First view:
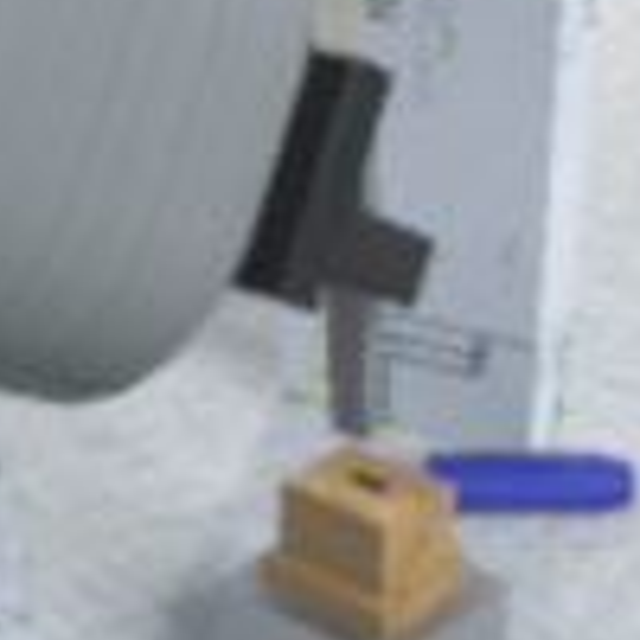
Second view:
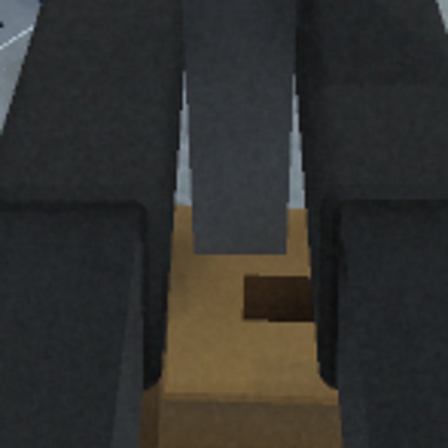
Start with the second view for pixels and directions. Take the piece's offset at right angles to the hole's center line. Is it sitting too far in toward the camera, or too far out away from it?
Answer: Too far out away from it
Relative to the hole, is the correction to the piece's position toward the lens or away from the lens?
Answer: Toward the lens
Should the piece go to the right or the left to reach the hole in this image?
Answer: The right
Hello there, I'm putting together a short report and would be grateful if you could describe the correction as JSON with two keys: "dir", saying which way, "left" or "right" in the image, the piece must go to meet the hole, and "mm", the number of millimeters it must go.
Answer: {"dir": "right", "mm": 5}
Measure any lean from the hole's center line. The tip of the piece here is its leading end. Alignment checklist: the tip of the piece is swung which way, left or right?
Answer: right
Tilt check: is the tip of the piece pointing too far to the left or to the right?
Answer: right
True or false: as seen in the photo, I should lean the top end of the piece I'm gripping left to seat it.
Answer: False
